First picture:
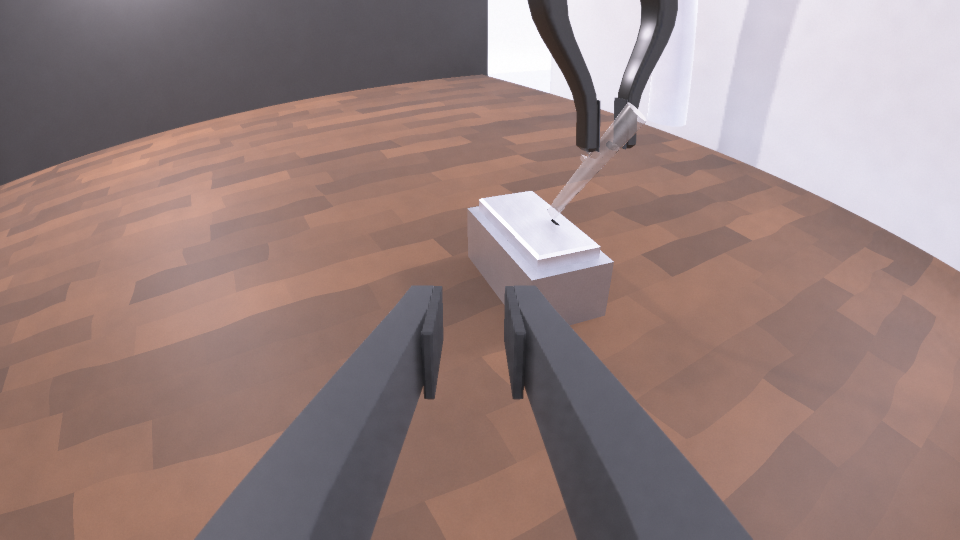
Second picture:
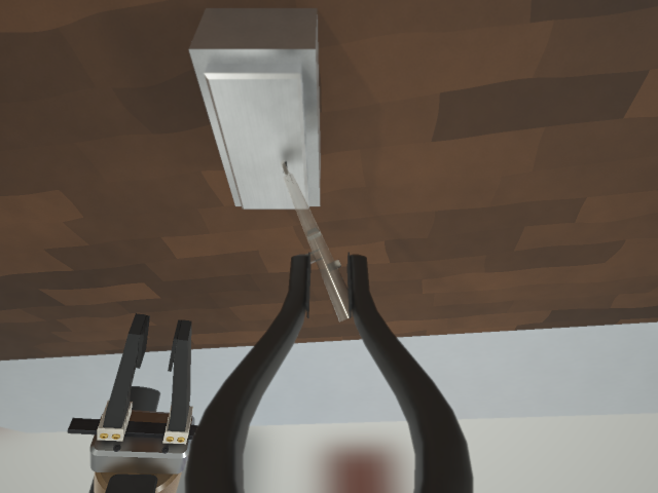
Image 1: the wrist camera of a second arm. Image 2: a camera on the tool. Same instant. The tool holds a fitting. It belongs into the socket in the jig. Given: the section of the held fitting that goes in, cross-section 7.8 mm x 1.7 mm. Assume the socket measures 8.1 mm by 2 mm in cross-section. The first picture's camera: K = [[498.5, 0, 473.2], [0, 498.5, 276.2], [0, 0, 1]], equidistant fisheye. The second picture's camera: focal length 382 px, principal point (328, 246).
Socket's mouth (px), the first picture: (554, 222)
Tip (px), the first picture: (550, 214)
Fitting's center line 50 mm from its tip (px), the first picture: (610, 143)
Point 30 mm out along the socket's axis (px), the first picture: (558, 167)
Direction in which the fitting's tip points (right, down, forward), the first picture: [-0.49, 0.61, 0.62]
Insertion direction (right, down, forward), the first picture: [0.01, 0.85, 0.53]
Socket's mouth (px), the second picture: (285, 168)
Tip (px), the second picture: (282, 164)
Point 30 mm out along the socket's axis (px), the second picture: (280, 220)
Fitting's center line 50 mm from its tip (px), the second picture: (329, 270)
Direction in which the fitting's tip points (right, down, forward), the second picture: [-0.40, -0.90, 0.19]
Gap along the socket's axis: 2.6 mm
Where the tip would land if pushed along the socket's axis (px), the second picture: (283, 160)
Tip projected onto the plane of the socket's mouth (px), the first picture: (549, 218)
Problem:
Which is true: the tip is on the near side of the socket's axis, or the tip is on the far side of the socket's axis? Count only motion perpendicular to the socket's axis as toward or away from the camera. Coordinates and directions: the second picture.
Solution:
Near side
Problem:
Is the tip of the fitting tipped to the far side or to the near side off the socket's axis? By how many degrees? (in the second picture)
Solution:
Near side, 19°
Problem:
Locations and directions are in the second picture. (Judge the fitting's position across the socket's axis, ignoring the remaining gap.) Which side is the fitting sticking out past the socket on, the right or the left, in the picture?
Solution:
left
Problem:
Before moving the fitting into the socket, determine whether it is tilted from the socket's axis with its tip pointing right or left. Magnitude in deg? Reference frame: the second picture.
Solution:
Left, 27°
